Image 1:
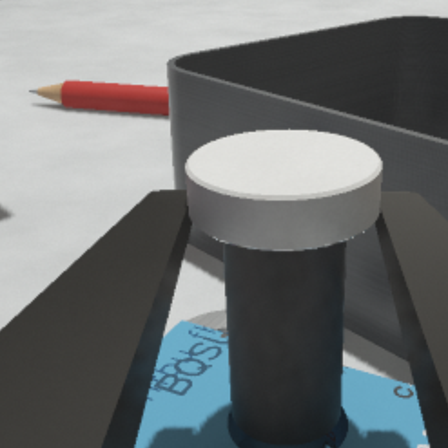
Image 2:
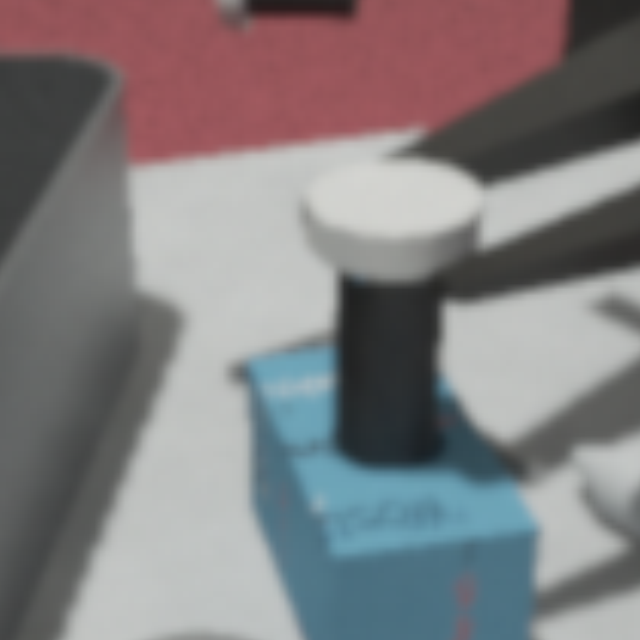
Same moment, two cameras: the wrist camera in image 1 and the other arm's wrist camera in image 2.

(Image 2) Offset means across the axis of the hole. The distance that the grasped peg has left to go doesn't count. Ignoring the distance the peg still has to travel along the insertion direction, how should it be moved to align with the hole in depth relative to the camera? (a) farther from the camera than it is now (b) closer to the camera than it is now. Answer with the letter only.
a
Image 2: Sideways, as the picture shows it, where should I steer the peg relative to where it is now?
Further right
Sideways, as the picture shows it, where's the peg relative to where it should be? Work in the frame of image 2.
Too far left
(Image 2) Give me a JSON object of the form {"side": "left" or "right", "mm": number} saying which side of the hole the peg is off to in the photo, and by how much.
{"side": "left", "mm": 1.2}
